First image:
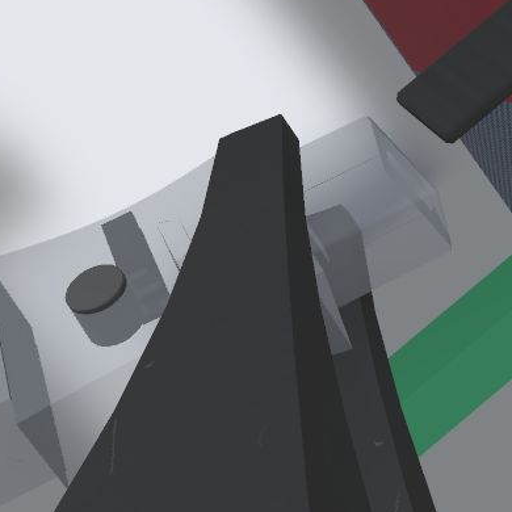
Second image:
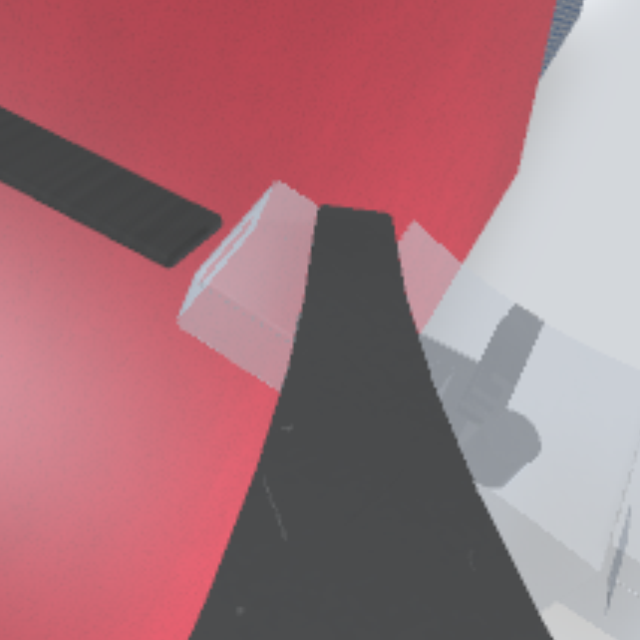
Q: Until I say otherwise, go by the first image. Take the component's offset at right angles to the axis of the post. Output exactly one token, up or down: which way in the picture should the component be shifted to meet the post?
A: up
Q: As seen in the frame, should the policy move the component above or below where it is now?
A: Above
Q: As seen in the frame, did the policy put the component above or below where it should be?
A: Below
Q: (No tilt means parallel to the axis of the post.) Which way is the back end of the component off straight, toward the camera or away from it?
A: Toward the camera, by 6°.
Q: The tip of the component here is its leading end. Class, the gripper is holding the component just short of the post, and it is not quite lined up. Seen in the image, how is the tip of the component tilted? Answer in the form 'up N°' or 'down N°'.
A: down 13°
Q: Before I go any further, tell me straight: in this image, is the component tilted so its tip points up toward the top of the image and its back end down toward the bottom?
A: No
